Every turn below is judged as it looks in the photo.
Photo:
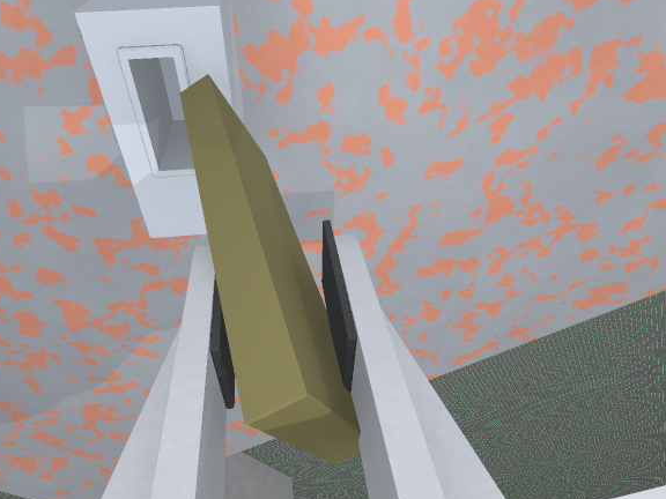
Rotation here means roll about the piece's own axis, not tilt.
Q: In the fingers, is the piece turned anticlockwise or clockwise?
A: Anticlockwise
